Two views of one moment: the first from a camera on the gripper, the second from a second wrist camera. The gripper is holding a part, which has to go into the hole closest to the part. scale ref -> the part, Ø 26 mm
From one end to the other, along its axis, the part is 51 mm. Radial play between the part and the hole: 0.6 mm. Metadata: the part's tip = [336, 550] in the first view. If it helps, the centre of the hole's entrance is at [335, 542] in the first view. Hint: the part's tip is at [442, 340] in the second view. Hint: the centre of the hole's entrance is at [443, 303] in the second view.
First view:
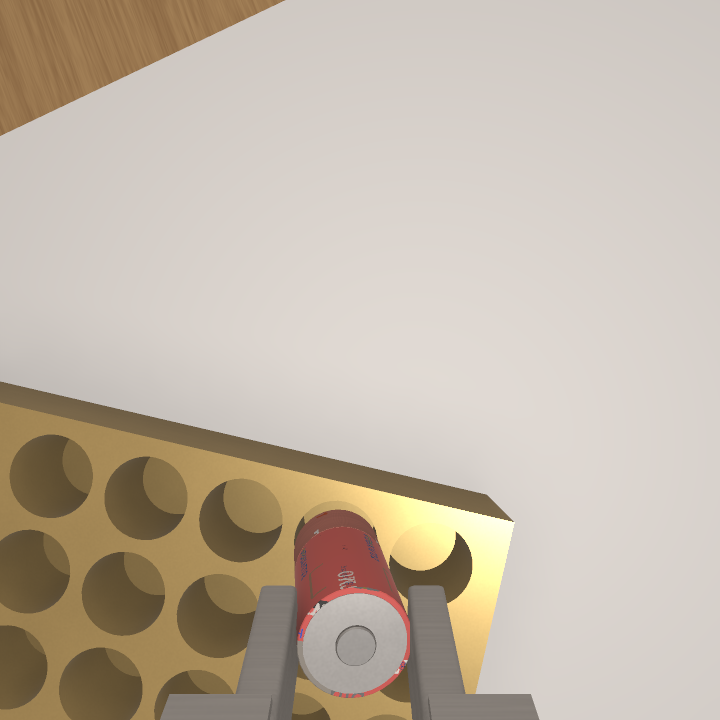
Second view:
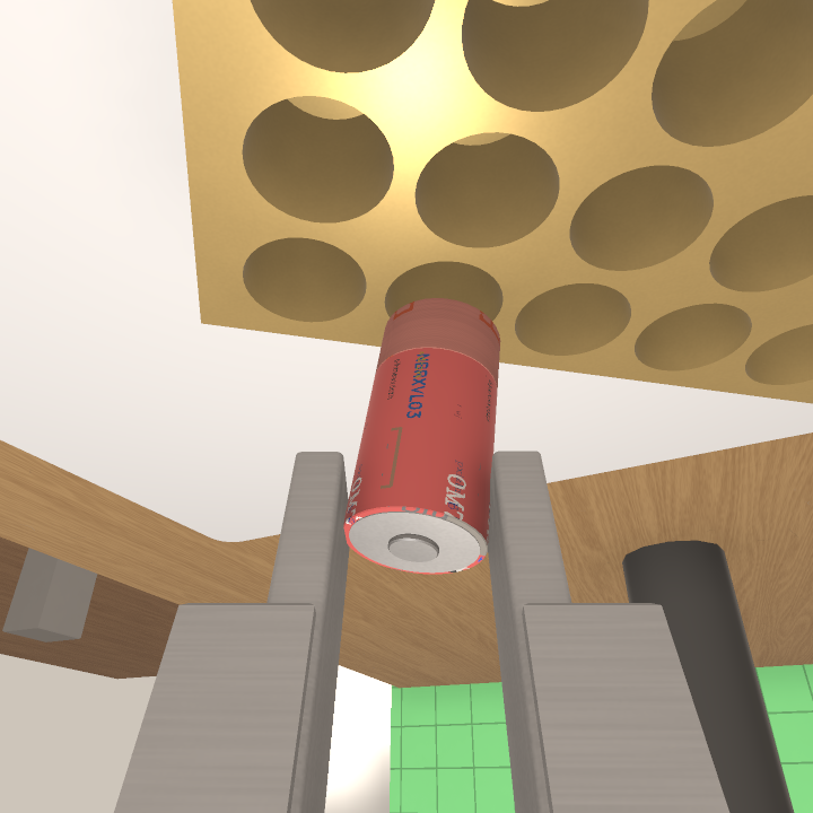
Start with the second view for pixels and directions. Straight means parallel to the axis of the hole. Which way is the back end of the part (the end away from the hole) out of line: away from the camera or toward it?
Toward it
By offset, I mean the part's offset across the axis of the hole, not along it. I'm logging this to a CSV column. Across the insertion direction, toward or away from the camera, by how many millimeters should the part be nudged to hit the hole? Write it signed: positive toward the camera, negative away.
0.7
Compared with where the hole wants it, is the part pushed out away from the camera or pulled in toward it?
Pushed out
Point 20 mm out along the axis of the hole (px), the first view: [332, 563]
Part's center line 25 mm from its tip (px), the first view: [344, 589]
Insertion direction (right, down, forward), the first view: [0.00, 0.01, 1.00]
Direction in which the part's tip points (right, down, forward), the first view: [-0.13, -0.09, 0.99]
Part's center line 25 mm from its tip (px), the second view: [429, 430]
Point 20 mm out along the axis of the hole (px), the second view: [446, 375]
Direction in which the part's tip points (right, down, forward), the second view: [0.13, -0.79, 0.60]
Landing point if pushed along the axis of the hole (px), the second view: [440, 305]
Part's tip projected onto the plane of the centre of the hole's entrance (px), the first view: [337, 540]
